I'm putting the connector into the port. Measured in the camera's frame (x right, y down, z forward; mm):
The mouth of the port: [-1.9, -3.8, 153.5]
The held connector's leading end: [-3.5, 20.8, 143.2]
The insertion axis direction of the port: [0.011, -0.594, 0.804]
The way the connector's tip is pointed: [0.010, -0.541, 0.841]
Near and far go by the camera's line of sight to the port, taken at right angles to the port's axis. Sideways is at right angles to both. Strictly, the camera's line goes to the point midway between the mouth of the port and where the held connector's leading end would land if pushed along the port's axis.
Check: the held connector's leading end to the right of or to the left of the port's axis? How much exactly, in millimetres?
1 mm left
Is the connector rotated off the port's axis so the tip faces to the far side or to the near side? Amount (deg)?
4° to the far side
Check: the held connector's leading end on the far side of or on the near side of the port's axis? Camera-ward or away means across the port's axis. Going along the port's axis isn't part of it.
Far side
